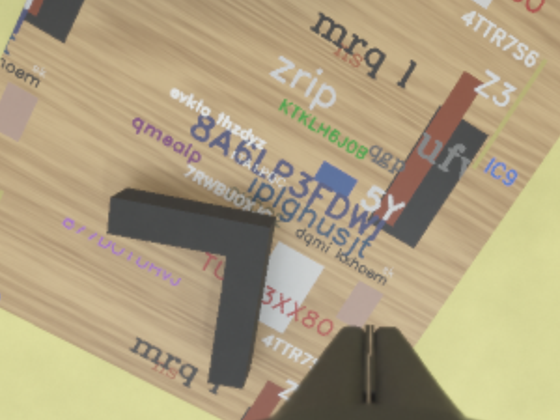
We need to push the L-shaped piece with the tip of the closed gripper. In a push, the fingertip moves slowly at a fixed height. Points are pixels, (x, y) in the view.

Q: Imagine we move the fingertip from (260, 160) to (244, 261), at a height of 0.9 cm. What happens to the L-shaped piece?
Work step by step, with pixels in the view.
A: In the view, it goes mostly down.
The center of mass is at (216, 269).
The push's line passes right of the center of mass.
Pushing down, right of the center of mass, turns it clockwise.
Answer: It slides, and turns clockwise by about 15° (seen from above).
